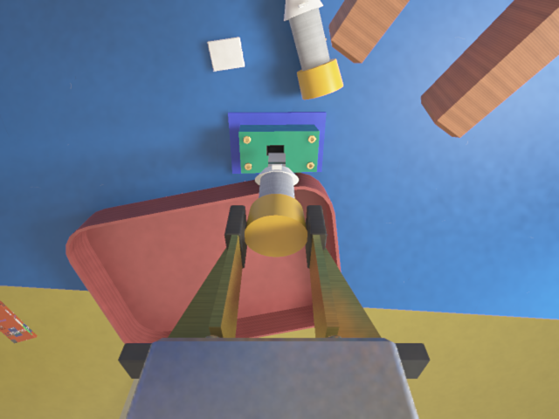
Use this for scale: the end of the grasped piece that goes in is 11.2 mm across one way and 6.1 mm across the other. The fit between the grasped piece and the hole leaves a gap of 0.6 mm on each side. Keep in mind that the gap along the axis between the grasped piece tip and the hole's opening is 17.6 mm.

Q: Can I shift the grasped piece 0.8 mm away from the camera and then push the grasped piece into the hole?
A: Not yet. Swing the grasped piece's rear end 6° right and 10° towards the camera, pivoting on its tip. Then make that move, and push it straight in.

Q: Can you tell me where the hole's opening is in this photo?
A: [275, 150]

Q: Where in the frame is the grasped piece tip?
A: [277, 157]

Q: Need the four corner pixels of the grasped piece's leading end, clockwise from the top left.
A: [269, 153], [284, 153], [284, 160], [269, 160]

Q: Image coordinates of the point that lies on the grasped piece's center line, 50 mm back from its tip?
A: [276, 201]

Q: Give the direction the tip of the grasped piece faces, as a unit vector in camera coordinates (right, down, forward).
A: [0.00, -0.62, 0.78]

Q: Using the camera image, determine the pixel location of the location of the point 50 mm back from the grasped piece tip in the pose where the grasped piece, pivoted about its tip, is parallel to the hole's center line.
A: [282, 186]

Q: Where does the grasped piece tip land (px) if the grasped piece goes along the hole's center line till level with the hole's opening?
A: [275, 149]
